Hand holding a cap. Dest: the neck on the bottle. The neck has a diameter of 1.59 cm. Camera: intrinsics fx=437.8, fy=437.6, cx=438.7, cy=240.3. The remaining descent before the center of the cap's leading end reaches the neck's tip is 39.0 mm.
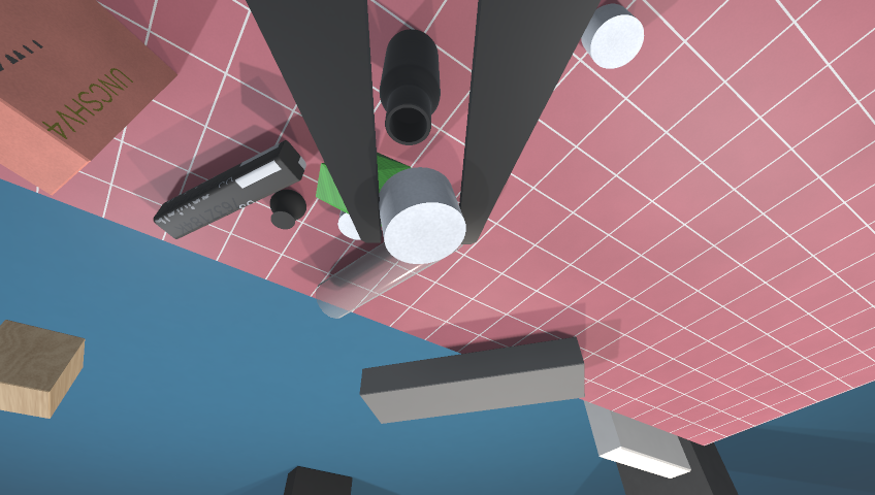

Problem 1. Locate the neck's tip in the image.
(408, 125)
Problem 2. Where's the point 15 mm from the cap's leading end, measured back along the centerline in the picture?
(425, 234)
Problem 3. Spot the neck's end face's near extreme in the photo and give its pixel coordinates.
(408, 103)
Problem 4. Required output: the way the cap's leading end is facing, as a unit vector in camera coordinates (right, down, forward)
[-0.20, -0.68, 0.70]
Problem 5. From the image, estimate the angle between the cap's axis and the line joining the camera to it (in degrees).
39°
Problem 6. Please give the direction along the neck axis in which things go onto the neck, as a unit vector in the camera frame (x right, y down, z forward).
[-0.02, -0.68, 0.73]
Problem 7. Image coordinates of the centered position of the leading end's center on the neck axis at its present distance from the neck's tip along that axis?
(404, 194)
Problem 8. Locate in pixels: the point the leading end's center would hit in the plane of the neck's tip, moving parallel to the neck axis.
(417, 129)
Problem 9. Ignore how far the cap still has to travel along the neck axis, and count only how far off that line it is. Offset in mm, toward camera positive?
-1 mm
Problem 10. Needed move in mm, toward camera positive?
1 mm
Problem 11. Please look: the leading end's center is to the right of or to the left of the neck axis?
Right
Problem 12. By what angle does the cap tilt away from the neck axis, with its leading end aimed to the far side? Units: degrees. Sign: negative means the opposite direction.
0
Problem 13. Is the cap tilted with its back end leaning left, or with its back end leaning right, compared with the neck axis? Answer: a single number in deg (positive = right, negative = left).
10
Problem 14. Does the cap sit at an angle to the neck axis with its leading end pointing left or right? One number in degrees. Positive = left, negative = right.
10
